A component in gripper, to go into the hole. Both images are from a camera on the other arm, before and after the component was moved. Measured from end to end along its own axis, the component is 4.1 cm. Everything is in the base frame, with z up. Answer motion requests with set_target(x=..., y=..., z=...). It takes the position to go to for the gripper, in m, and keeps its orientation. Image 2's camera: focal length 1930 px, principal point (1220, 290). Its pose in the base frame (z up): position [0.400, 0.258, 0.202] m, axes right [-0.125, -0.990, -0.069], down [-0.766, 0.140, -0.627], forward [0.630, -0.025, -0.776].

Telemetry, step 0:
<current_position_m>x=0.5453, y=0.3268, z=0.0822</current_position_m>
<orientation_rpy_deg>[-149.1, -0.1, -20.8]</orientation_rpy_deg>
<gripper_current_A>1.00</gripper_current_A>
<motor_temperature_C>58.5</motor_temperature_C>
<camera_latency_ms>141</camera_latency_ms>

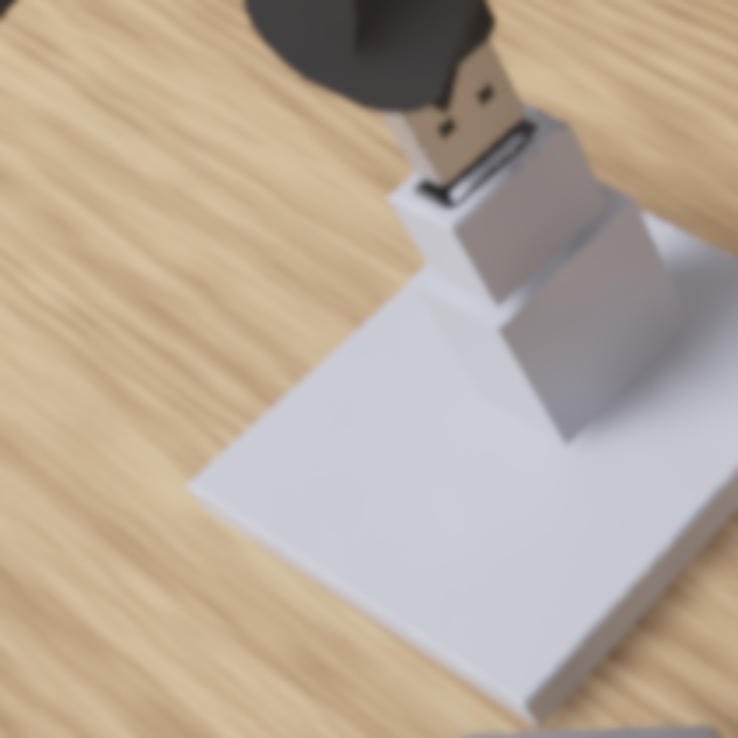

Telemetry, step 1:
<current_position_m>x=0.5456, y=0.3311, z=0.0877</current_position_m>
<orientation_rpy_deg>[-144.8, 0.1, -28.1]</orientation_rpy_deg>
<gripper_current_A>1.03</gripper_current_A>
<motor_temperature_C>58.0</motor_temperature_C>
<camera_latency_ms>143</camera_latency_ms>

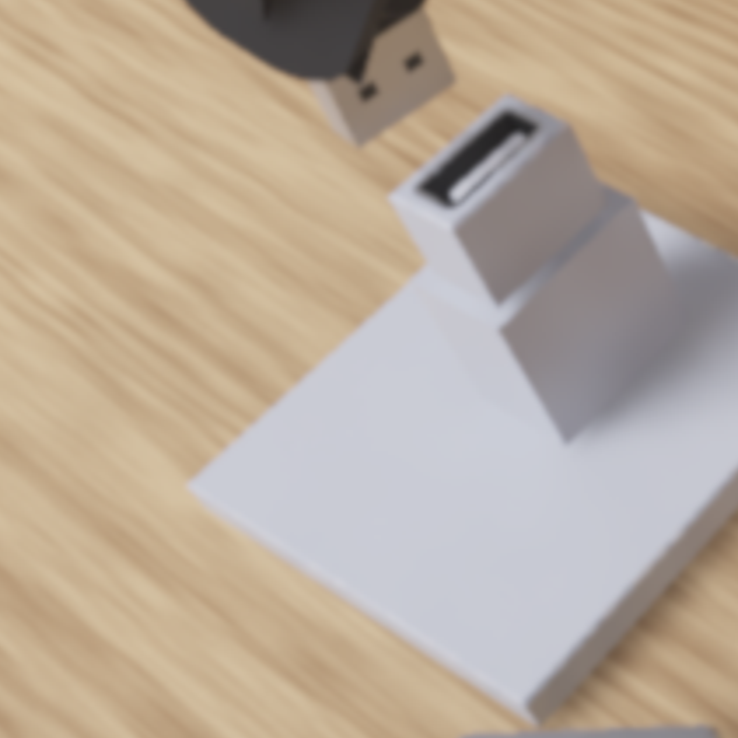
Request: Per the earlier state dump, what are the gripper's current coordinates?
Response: x=0.5456, y=0.3311, z=0.0877
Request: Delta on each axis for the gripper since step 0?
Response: x=0.0003, y=0.0043, z=0.0055
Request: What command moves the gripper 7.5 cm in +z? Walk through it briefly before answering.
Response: Now at x=0.5456, y=0.3311, z=0.0877
Move by x=0.0000, y=0.0000, z=0.0750
x: 0.5456 + 0.0000 = 0.5456
y: 0.3311 + 0.0000 = 0.3311
z: 0.0877 + 0.0750 = 0.1627
So: set_target(x=0.5456, y=0.3311, z=0.1627)
